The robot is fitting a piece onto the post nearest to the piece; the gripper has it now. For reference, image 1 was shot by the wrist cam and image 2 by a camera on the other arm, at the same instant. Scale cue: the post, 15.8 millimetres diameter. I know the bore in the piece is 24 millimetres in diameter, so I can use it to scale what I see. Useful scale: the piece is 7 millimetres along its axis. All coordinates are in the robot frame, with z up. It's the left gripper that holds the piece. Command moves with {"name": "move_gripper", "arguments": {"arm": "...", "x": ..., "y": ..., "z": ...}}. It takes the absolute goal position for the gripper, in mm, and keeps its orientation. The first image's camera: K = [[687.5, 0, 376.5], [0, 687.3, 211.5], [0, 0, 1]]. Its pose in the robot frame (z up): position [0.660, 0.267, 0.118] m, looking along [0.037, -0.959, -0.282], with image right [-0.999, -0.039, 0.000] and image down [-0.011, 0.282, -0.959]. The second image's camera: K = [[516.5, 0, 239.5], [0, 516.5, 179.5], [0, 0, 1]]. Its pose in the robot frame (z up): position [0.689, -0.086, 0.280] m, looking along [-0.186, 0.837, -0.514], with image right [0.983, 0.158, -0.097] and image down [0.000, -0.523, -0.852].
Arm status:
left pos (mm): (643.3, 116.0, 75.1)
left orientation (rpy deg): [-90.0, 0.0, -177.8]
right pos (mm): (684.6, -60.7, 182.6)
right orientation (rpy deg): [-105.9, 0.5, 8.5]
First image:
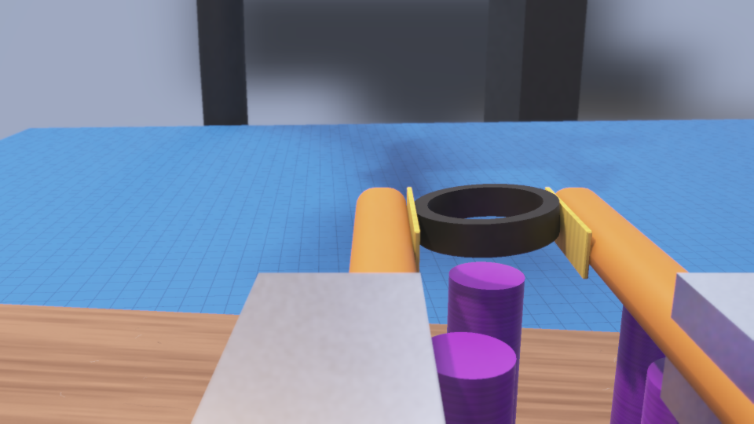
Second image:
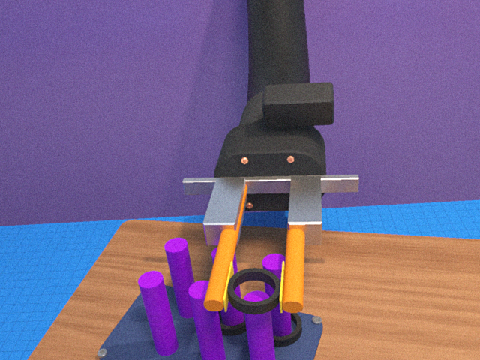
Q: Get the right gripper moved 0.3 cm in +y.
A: {"name": "move_gripper", "arguments": {"arm": "right", "x": 684.6, "y": -57.7, "z": 182.6}}
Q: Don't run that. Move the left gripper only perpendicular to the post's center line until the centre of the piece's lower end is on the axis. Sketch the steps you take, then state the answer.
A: Now at (643.3, 116.0, 75.1)
Move by (-0.1, 4.0, 0.0)
x: 643.3 - 0.1 = 643.2
y: 116.0 + 4.0 = 120.0
z: 75.1 + 0.0 = 75.1
Answer: {"name": "move_gripper", "arguments": {"arm": "left", "x": 643.2, "y": 120.0, "z": 75.1}}
